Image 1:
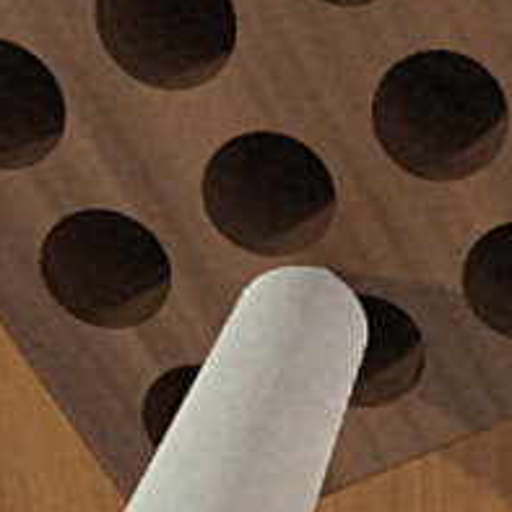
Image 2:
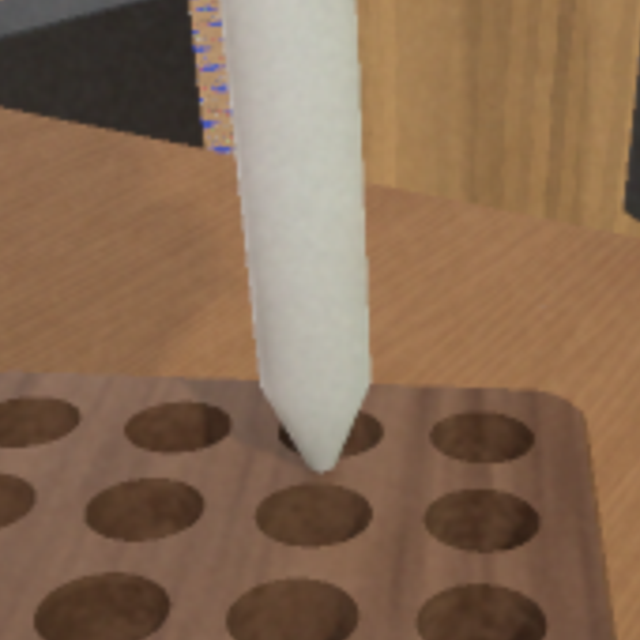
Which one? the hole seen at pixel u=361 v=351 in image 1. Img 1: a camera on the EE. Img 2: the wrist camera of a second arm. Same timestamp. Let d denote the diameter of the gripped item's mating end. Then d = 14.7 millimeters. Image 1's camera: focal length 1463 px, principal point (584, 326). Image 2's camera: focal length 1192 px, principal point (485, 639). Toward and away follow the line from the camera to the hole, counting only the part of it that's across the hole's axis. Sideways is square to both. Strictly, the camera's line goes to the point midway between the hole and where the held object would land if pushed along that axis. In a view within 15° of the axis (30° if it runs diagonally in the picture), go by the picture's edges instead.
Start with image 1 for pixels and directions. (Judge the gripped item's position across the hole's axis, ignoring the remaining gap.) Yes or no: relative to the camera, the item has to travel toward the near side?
No

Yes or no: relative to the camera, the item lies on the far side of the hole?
No

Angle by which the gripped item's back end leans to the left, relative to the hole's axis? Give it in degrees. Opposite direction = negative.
0.6

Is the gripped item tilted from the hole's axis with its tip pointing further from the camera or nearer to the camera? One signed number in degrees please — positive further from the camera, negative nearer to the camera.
1.5
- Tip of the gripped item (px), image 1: (320, 281)
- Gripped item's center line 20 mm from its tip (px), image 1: (289, 354)
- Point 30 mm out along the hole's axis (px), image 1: (322, 483)
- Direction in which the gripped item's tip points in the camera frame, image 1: [0.00, -0.41, 0.91]
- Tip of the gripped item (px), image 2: (321, 464)
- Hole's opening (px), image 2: (331, 431)
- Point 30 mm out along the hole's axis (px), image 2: (321, 229)
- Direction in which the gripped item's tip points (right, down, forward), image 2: [-0.03, 0.76, 0.65]
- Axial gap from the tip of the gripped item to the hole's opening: 0.6 mm
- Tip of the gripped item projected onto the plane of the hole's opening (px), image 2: (321, 468)
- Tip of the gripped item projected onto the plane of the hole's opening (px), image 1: (321, 279)
